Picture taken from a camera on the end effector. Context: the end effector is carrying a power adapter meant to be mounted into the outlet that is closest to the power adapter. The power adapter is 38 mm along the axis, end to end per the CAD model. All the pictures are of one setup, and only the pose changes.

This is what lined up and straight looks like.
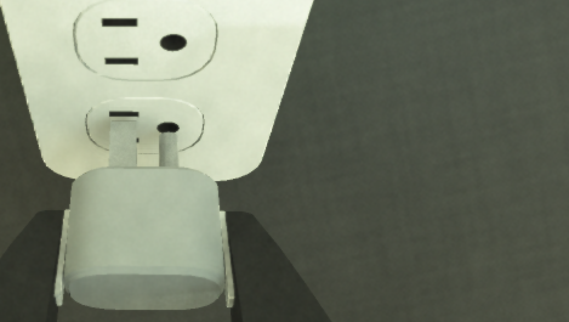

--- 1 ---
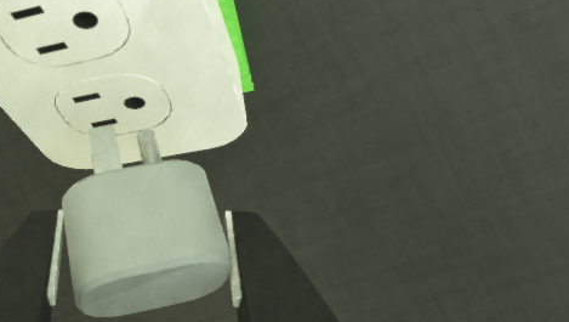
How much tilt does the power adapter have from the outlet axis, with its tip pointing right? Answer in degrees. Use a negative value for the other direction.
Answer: -11

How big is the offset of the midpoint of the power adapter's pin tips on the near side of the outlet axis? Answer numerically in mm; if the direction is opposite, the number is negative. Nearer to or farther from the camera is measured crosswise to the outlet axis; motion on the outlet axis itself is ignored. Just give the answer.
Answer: 2.3
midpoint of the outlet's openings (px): (113, 107)

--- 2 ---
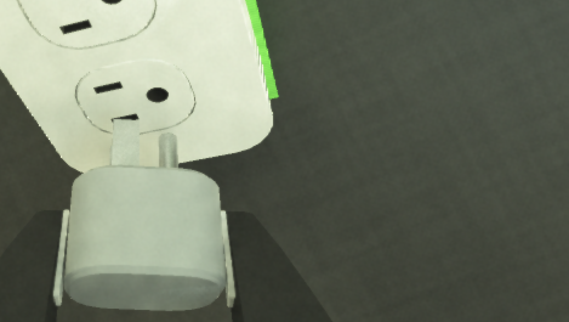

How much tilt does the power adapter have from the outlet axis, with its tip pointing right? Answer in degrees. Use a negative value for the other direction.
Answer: 0

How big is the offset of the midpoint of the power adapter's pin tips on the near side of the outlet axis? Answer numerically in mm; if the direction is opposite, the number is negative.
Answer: -3.8

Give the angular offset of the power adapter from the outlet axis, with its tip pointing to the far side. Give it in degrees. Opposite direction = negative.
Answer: -8
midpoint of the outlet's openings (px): (135, 99)

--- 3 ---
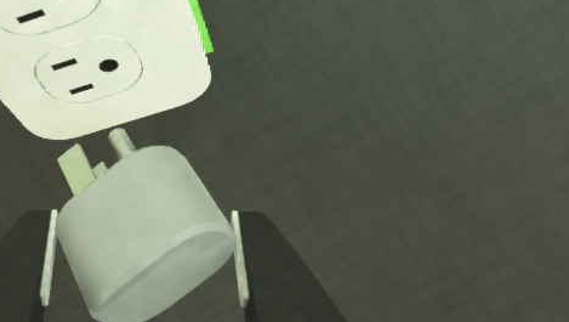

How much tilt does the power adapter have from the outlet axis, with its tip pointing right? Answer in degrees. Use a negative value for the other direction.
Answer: -18

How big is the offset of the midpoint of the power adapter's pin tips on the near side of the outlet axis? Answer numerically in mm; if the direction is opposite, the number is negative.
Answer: 3.7

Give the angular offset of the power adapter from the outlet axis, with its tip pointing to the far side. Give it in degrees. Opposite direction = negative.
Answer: 5
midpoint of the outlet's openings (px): (89, 71)

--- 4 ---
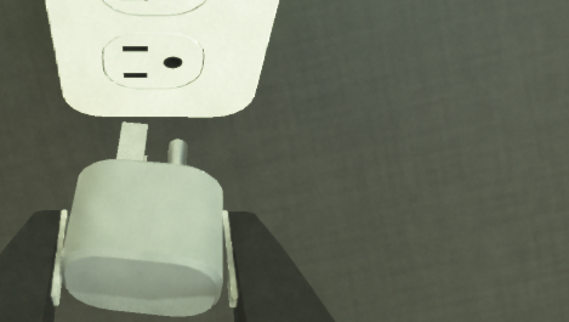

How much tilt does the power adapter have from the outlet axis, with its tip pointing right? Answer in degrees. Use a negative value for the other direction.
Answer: 5

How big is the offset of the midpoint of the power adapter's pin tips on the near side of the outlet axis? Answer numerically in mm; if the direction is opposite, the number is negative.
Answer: 5.6

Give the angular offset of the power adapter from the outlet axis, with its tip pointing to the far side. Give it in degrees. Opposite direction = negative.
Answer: 8
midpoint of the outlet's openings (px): (152, 62)

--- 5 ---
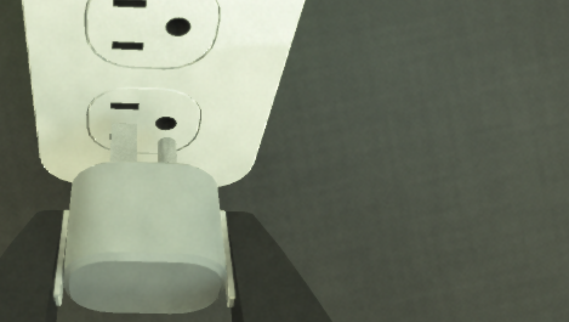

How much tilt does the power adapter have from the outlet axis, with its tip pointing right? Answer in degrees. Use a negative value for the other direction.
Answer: 0

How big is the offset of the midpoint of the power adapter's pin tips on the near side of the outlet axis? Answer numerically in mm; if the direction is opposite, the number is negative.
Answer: 0.2

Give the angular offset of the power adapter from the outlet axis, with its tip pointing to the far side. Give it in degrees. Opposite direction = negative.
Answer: 0
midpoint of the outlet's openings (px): (143, 122)

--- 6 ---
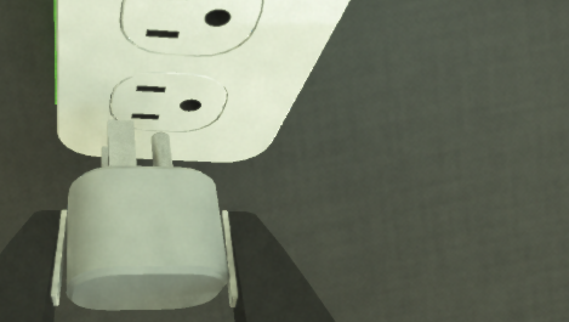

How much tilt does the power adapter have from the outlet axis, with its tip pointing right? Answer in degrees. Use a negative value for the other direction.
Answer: -3

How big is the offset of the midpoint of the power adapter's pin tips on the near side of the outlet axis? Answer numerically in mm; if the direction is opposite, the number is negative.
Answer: -1.5

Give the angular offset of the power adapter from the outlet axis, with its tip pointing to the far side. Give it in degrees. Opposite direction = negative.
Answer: 0
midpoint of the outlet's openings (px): (167, 104)

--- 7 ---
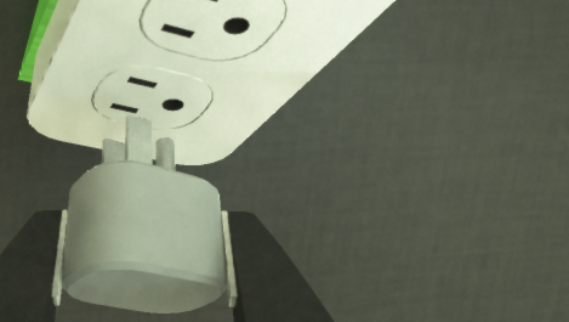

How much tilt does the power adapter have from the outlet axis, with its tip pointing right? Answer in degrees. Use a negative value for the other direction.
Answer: 0

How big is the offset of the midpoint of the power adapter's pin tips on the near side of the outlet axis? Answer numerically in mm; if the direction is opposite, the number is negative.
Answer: -3.1

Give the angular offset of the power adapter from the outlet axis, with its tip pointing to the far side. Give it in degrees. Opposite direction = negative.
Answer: 1
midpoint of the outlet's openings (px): (151, 100)
